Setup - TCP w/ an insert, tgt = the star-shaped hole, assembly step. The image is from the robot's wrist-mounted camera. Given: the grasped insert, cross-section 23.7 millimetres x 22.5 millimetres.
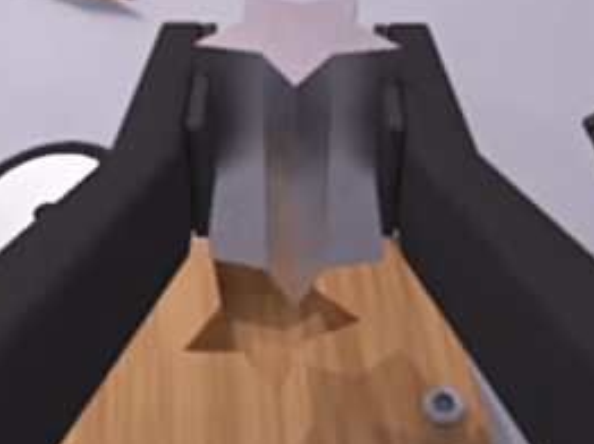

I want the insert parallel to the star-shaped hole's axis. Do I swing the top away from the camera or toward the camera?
toward
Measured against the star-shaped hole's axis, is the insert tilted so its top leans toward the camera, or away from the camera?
away
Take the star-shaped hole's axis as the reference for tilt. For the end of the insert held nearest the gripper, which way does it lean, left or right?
right
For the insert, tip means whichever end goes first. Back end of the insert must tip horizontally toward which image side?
Left
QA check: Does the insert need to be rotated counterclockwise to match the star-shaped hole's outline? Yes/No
Yes
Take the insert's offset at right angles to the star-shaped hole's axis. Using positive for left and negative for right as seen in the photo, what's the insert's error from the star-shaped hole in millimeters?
-6 mm
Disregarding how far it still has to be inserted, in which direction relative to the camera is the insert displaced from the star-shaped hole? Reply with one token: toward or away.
toward
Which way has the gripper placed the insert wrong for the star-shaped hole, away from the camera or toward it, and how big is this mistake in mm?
Toward the camera, 3 mm.
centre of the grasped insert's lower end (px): (297, 240)
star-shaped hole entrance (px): (269, 310)
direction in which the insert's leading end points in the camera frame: [-0.03, 0.84, 0.54]
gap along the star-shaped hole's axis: 19 mm
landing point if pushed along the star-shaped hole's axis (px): (312, 315)
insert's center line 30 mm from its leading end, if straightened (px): (267, 84)
